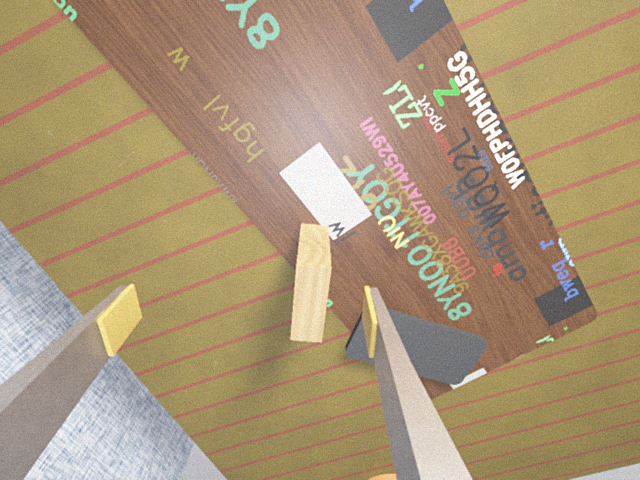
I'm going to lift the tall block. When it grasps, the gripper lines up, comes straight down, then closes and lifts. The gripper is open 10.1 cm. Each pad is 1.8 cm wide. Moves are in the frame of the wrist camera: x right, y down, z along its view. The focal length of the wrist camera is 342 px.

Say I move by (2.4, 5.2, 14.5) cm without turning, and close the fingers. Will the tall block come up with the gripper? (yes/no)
no

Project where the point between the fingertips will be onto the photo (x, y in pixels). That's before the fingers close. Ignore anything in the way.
(312, 331)

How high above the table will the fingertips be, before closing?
4.7 cm
